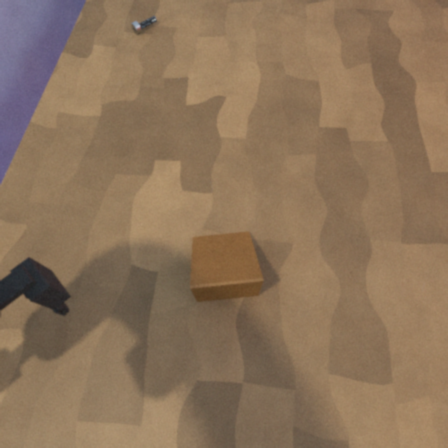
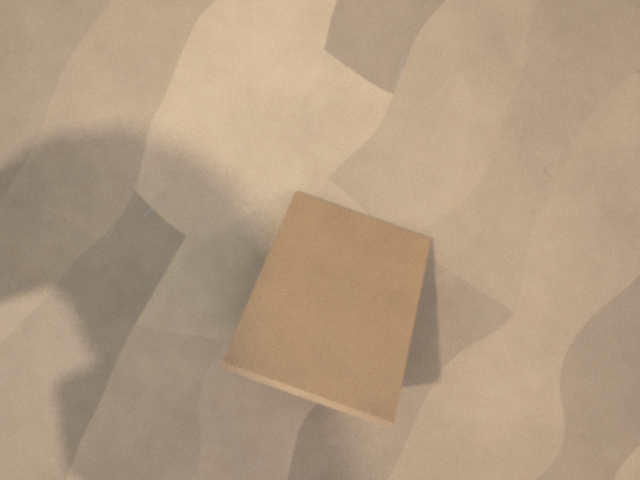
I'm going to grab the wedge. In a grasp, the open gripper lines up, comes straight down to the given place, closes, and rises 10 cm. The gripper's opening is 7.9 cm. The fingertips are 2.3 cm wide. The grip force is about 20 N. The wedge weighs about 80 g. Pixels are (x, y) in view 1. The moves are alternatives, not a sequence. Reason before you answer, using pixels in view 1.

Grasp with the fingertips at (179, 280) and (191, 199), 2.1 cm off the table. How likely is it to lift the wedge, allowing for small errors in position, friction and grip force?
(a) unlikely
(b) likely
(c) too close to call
Way in: a finger hits the wedge at (190, 275).
Answer: a

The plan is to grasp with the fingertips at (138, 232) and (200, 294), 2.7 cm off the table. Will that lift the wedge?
Way in: a finger hits the wedge at (204, 284).
Answer: No
